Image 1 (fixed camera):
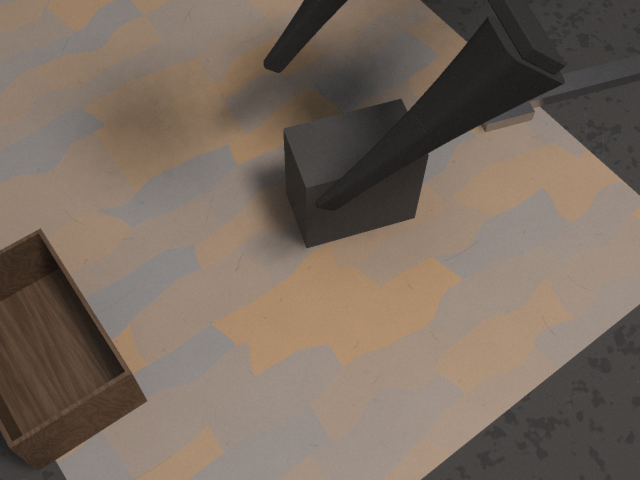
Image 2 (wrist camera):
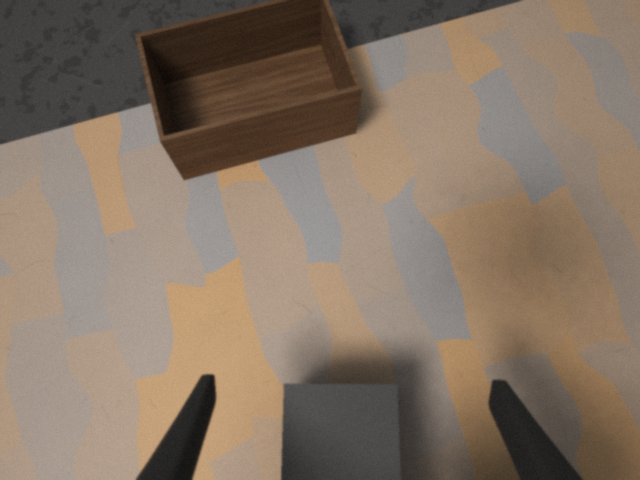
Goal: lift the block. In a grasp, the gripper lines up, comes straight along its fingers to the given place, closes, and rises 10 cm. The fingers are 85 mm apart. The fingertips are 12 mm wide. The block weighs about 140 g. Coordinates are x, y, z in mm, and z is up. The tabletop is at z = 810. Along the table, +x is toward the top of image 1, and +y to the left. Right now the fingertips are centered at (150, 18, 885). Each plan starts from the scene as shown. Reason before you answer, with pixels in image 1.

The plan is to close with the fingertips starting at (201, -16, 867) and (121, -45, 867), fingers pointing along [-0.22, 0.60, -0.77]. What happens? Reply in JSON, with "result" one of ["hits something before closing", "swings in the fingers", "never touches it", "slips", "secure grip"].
Open fingertips: (360, 79) and (424, 203)
Their height above the table: 57 mm
Way in: clear.
The fingers overlap it by 10 mm from their tips.
Width at the pads: 38 mm
Once gripped, the pads press on it head-on.
Weight: about 140 g
Center of mass: (352, 175)
The pads can hold that.
Answer: {"result": "secure grip"}

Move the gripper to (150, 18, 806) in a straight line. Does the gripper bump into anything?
Path of the gripper's tip: (295, 134) to (297, 218)
Height above the table: 75 mm to -4 mm
After 74 mm, a finger hits the table at (327, 278).
Answer: Yes.

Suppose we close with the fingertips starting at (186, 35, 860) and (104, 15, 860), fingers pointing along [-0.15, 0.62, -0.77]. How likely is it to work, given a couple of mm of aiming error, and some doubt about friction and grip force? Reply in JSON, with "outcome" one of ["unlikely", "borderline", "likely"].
Open fingertips: (267, 108) and (302, 241)
Their height above the table: 50 mm
Way in: clear.
The fingers overlap it by 20 mm from their tips.
Width at the pads: 38 mm
Once gripped, the pads press on it head-on.
Weight: about 140 g
Center of mass: (352, 175)
The pads can hold that.
Answer: {"outcome": "likely"}

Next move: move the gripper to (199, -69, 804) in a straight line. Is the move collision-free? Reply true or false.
Path of the gripper's tip: (295, 134) to (441, 152)
Height above the table: 75 mm to -6 mm
After 115 mm, a finger hits the table at (461, 210).
Answer: false

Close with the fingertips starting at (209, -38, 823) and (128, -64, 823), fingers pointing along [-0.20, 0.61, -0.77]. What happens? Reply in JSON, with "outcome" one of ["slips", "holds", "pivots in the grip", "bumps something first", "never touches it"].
Open fingertips: (393, 119) and (447, 236)
Their height above the table: 13 mm
Way in: clear.
Between the pads: nothing. They close 5 mm to the side of it.
Answer: {"outcome": "never touches it"}
